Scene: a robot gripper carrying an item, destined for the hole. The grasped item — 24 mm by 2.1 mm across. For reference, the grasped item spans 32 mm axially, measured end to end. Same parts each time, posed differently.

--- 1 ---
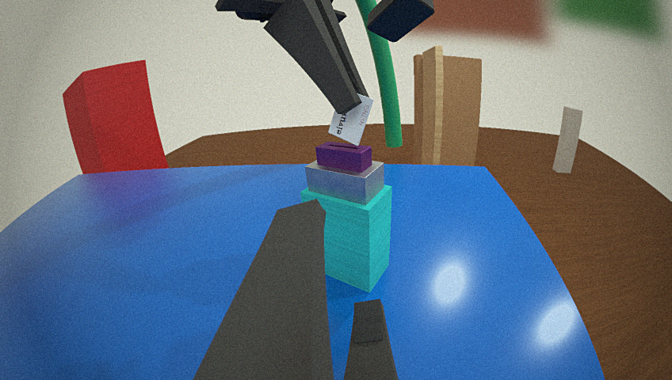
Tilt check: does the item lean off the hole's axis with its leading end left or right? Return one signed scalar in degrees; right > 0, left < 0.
-21
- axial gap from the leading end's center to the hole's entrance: 6 mm

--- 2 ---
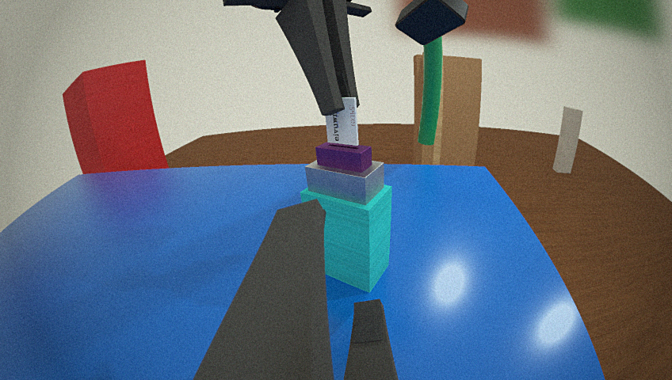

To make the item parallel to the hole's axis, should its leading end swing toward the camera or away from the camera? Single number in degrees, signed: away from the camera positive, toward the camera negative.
0

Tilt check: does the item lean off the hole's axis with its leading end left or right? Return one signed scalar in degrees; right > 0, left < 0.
0
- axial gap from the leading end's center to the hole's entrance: 2 mm

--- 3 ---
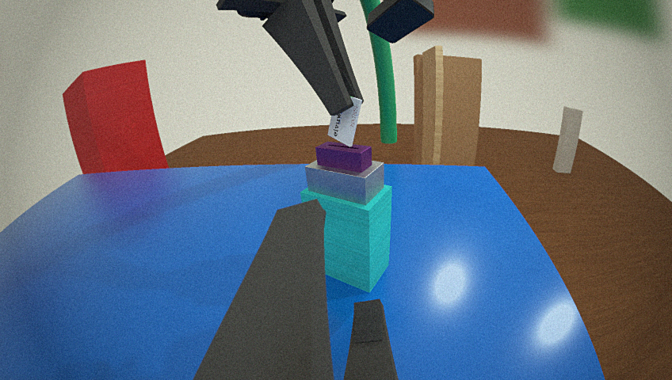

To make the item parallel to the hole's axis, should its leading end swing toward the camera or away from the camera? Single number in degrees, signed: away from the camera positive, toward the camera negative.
-2

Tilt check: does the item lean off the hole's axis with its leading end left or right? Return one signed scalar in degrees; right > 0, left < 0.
-15
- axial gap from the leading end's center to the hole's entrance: 4 mm

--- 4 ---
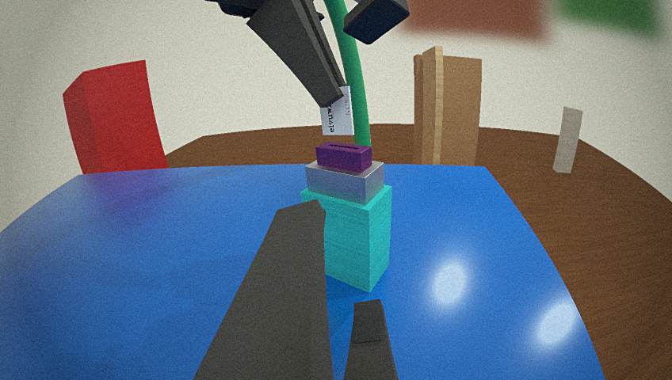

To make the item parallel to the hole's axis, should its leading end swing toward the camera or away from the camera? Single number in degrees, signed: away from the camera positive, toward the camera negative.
+4

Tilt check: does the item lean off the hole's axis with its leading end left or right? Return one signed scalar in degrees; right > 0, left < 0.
+2
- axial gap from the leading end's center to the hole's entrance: 9 mm

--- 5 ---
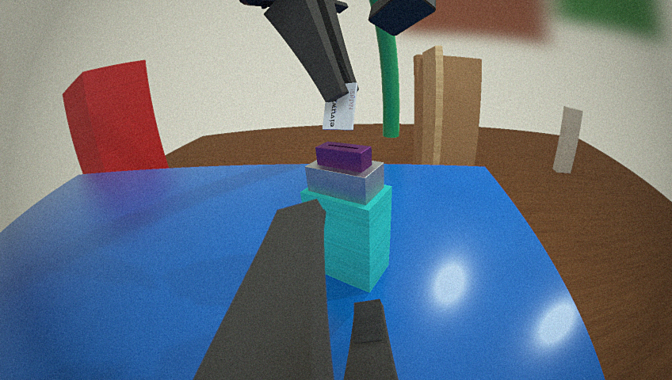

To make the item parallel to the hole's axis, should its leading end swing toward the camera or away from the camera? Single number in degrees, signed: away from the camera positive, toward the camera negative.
+20

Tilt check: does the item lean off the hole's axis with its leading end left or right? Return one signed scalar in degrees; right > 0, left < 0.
-10
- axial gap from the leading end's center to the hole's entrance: 13 mm
